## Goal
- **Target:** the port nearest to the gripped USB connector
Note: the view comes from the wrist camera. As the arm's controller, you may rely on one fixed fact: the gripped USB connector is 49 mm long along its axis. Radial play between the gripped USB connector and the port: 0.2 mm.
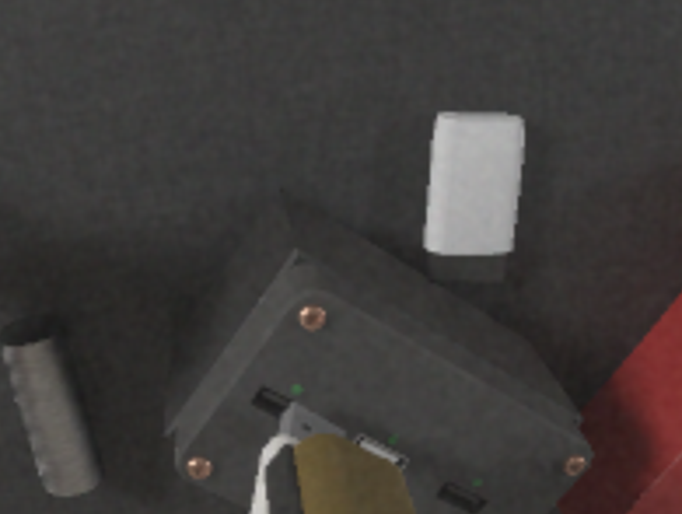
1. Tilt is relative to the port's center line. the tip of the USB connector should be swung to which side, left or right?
left
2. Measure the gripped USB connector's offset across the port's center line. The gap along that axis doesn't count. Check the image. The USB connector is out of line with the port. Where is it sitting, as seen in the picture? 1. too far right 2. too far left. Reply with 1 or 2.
1
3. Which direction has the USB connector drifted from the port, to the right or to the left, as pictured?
It has drifted to the right.
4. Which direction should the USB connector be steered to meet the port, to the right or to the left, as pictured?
It should be steered to the left.
